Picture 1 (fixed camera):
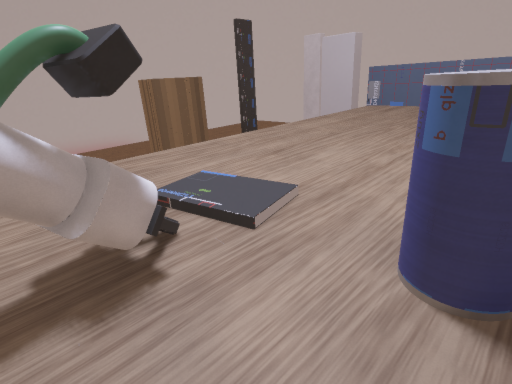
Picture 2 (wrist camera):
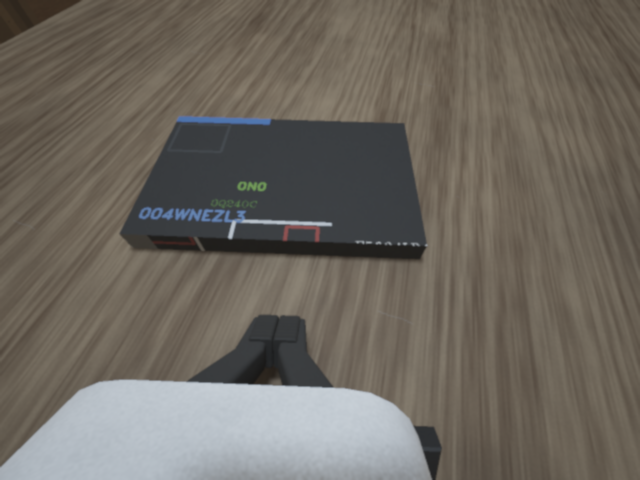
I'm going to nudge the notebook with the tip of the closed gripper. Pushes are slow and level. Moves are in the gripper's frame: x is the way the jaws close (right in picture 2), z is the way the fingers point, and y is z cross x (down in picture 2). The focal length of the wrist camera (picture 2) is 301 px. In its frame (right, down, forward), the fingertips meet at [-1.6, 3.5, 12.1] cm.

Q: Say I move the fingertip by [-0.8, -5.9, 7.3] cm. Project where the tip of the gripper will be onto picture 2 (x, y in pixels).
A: [283, 166]

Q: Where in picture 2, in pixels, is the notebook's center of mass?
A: [283, 178]

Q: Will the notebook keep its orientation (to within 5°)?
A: Yes
